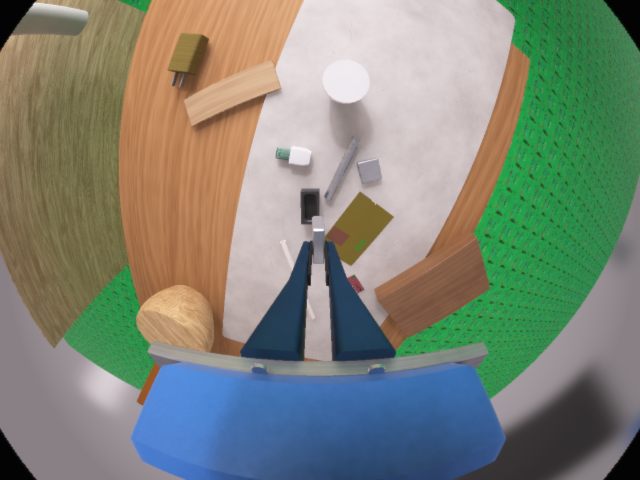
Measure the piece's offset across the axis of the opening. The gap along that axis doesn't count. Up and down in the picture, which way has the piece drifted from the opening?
Up
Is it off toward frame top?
Yes
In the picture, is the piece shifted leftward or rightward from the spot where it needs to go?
It's shifted rightward.
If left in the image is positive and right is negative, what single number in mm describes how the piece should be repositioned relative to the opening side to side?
+8.8 mm
